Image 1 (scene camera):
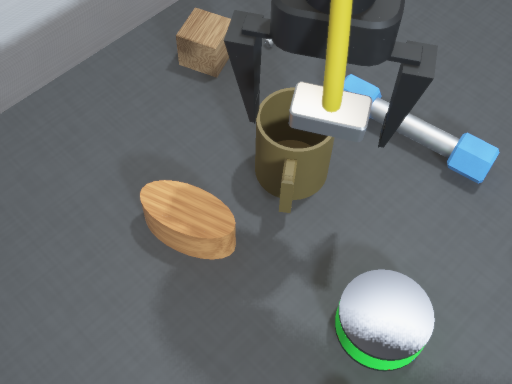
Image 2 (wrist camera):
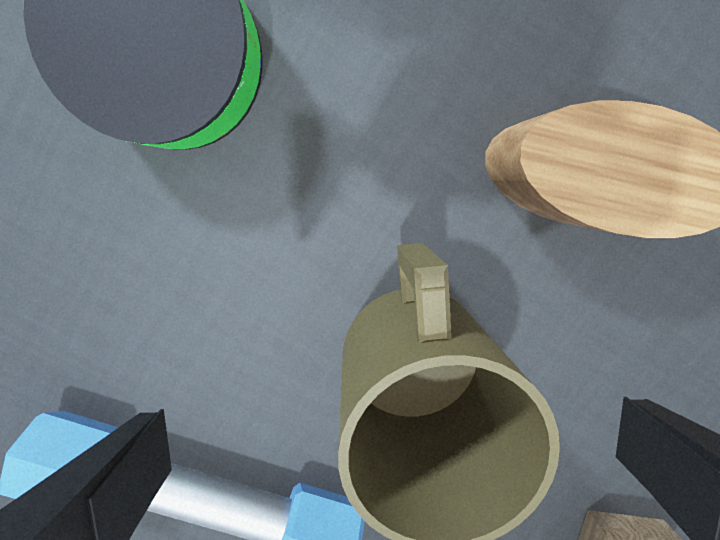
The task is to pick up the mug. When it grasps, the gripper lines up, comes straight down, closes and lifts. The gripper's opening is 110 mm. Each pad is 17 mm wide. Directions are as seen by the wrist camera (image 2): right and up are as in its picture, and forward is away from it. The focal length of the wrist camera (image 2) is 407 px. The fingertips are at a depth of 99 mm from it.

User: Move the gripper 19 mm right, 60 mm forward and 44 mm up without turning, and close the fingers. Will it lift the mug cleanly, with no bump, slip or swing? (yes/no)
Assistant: yes

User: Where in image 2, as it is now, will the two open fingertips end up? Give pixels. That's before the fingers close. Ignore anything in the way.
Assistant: (288, 262) and (570, 257)

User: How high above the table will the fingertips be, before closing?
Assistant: 58 mm

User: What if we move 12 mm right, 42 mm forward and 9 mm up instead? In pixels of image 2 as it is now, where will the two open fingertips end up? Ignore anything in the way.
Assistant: (260, 363) and (576, 356)

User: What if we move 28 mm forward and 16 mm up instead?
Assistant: (211, 351) and (561, 343)

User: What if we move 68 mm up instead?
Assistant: (168, 156) and (618, 150)

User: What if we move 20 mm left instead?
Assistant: (84, 439) and (536, 427)
